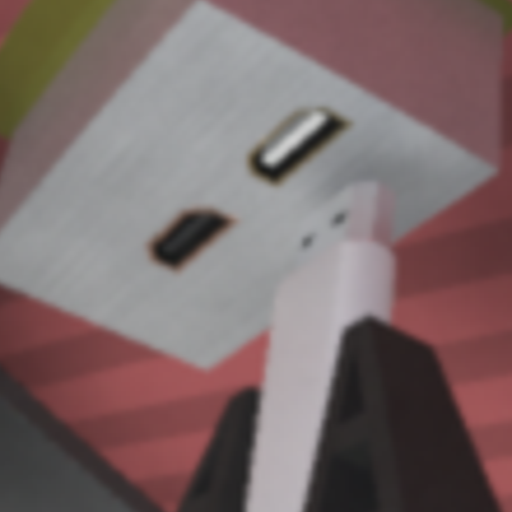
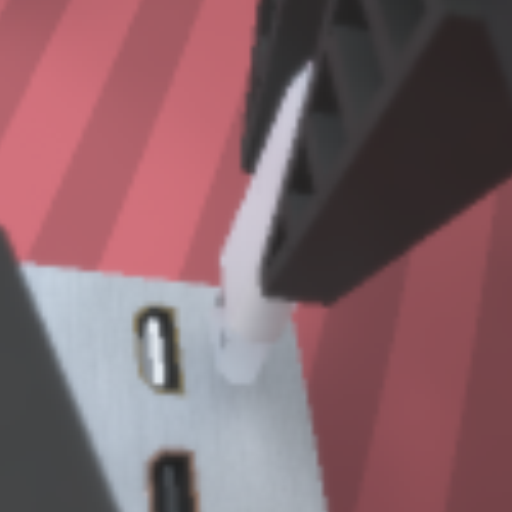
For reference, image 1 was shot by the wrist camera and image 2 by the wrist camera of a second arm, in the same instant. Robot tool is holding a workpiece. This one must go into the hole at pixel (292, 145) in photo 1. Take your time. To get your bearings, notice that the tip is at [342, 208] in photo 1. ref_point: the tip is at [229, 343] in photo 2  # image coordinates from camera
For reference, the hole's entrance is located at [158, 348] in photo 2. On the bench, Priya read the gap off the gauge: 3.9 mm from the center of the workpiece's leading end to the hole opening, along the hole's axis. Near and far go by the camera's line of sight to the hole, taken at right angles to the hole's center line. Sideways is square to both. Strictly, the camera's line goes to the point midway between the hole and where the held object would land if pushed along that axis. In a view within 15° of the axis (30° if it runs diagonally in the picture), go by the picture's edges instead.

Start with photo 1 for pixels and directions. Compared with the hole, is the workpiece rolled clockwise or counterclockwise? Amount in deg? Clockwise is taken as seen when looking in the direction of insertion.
clockwise, 1 deg

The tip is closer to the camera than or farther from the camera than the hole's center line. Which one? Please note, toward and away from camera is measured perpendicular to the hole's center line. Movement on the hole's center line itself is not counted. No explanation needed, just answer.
farther

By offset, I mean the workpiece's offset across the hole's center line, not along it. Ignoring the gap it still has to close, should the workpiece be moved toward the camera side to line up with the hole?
Yes

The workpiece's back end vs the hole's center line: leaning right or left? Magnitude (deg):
right, 1 deg

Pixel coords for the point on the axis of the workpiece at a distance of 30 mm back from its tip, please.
[316, 441]

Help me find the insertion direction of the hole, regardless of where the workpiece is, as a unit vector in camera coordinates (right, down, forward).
[0.11, -0.88, 0.45]

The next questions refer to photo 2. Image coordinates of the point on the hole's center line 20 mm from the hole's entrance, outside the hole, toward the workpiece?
[198, 241]

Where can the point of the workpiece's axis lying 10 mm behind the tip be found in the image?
[252, 291]

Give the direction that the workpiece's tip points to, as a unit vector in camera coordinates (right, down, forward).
[-0.13, 0.66, 0.74]

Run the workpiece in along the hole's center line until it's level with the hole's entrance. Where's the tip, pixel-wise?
[220, 362]

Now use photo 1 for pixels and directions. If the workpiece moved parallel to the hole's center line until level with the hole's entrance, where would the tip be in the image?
[345, 182]
